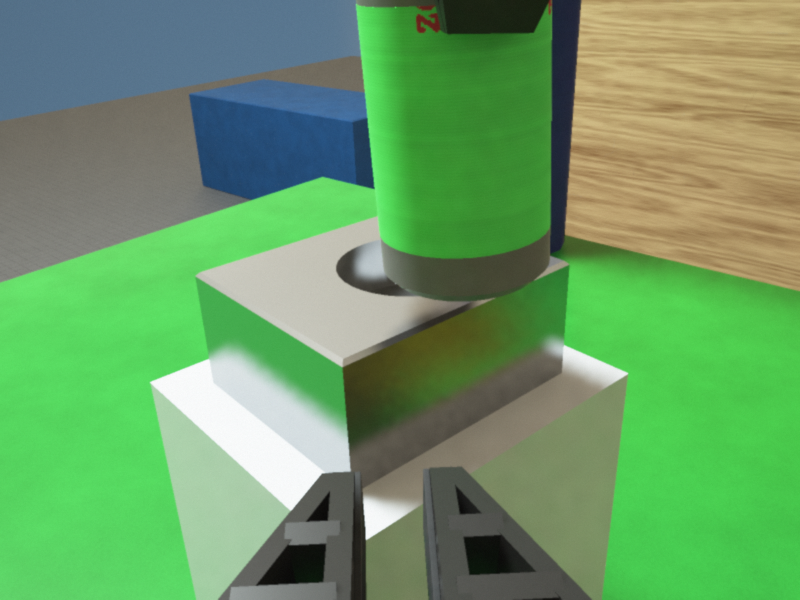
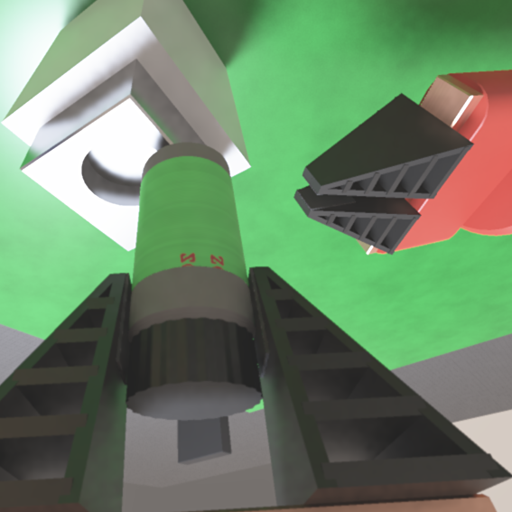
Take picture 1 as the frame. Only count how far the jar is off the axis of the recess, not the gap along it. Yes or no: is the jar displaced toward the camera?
Yes
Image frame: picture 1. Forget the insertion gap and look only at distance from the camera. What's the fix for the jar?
Move it away from the camera.
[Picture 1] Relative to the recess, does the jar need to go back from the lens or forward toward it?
Back from the lens, 20.7 mm.
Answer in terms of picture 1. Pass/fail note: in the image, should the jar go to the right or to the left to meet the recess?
To the left
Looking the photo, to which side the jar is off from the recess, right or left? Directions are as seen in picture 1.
Right
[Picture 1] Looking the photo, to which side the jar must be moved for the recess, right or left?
Left
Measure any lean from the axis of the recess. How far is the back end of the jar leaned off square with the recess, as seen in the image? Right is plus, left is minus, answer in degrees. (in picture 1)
-3°
